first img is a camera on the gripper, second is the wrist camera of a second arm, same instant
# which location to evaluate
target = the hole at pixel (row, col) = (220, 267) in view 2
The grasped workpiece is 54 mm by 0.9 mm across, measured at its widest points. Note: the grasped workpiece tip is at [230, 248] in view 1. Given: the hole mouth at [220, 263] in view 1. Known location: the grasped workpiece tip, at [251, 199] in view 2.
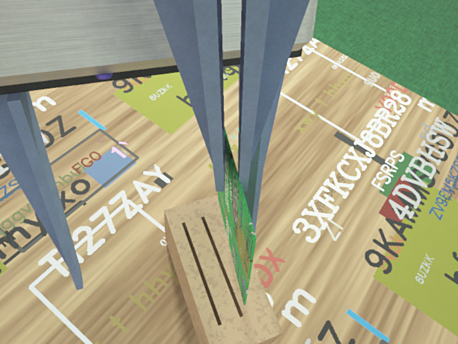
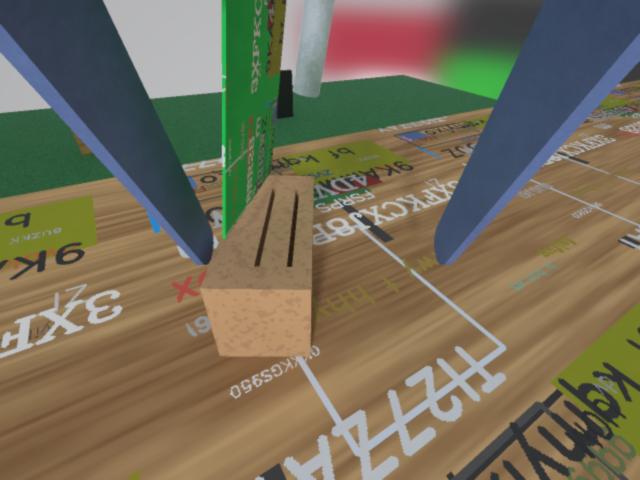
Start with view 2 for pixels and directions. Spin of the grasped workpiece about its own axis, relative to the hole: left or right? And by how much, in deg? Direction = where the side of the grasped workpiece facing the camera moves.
Left, 8°

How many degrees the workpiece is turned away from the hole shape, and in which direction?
8° clockwise

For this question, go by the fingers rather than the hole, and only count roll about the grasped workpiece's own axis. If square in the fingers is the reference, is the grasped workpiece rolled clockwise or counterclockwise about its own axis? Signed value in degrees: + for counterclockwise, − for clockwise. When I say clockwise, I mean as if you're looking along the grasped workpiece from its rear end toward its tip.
13

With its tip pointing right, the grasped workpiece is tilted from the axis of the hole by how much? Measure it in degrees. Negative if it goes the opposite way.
-9

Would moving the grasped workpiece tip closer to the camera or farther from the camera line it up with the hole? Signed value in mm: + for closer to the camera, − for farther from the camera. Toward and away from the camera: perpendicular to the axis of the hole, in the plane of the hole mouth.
-0.7
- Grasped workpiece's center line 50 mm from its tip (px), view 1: [230, 205]
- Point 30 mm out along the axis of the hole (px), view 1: [227, 237]
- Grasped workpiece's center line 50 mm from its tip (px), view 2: [259, 44]
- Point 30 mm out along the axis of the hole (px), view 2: [260, 147]
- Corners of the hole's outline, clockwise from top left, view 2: [272, 188], [276, 188], [259, 265], [254, 265]
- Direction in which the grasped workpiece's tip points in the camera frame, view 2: [-0.18, 0.79, 0.58]
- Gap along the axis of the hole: 10.5 mm
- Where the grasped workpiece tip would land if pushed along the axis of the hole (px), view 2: [254, 222]
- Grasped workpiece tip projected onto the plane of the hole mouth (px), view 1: [228, 257]

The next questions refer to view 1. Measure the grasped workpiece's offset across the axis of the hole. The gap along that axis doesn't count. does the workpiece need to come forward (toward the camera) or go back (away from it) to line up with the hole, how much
forward, 4.3 mm

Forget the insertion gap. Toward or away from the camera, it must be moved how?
Toward the camera
